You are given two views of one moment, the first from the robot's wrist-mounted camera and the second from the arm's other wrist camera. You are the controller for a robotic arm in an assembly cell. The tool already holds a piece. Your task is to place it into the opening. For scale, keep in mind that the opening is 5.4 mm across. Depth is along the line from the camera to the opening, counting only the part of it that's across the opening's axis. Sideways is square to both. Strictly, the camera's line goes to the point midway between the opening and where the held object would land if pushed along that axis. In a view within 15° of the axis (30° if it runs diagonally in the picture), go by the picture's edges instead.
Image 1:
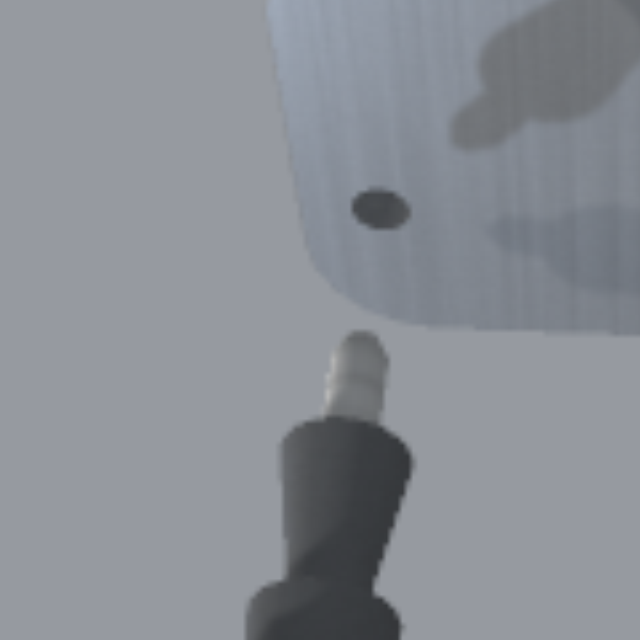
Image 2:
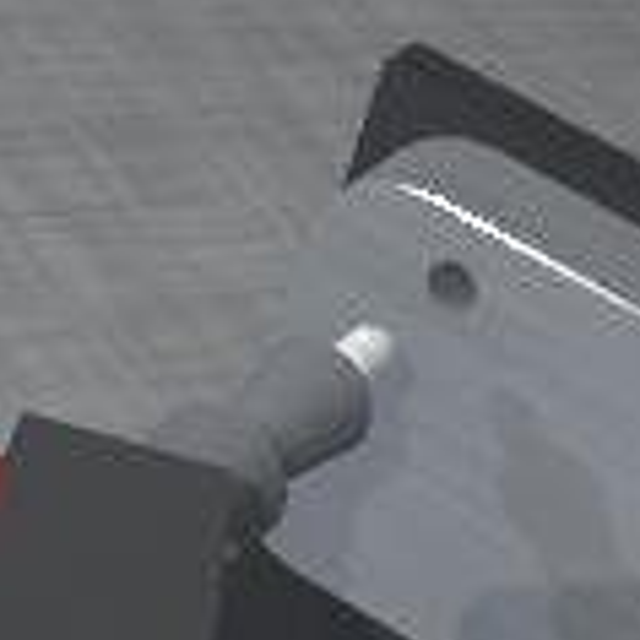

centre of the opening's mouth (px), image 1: [380, 210]
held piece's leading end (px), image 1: [362, 341]
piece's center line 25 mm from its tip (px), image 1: [330, 575]
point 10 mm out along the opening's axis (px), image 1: [369, 295]
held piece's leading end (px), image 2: [380, 343]
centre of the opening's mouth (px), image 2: [451, 286]
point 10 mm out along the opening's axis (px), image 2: [405, 323]
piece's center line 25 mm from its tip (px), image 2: [247, 451]
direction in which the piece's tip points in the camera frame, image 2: [0.48, -0.45, 0.75]
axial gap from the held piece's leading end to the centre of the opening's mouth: 15.2 mm
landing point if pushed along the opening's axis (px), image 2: [451, 286]
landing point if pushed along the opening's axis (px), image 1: [380, 210]
